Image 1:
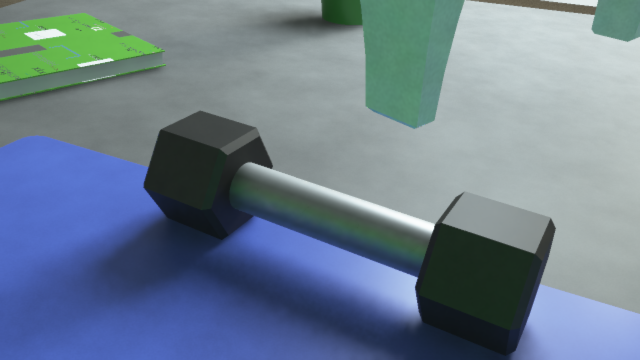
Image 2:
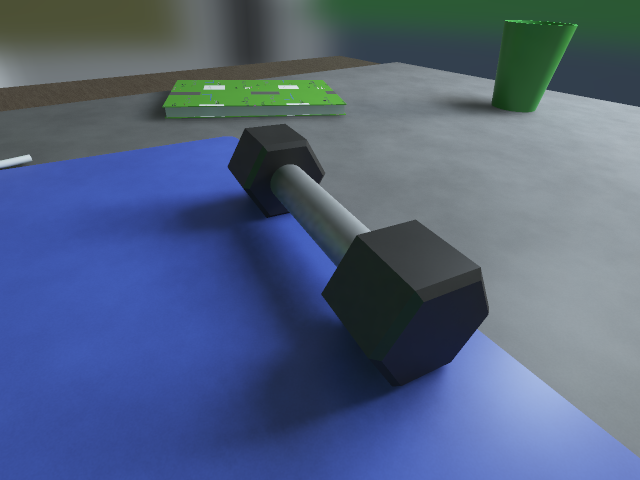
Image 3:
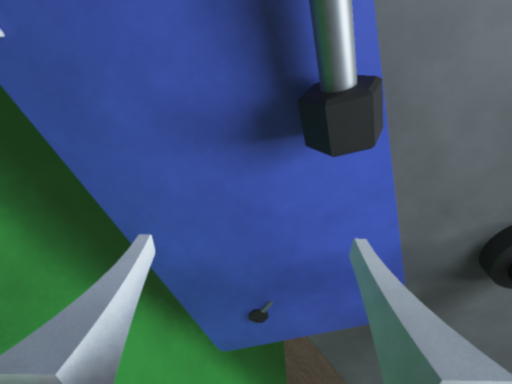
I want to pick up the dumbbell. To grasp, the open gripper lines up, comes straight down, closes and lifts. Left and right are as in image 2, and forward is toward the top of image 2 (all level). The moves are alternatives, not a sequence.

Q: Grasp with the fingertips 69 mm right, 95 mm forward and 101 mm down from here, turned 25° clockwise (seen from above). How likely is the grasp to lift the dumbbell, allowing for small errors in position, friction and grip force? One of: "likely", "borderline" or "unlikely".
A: unlikely

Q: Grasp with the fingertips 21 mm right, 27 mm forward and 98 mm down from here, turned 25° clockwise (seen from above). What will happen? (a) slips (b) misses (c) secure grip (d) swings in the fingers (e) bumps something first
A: e

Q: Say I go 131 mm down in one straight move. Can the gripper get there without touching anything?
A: No

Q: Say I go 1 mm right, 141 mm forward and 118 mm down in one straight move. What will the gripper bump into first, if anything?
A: Nothing
